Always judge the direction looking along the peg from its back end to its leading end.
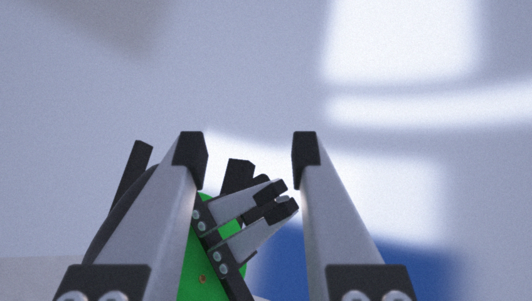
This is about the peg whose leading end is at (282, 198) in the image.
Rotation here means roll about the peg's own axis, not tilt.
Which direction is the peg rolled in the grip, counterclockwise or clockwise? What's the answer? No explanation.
counterclockwise
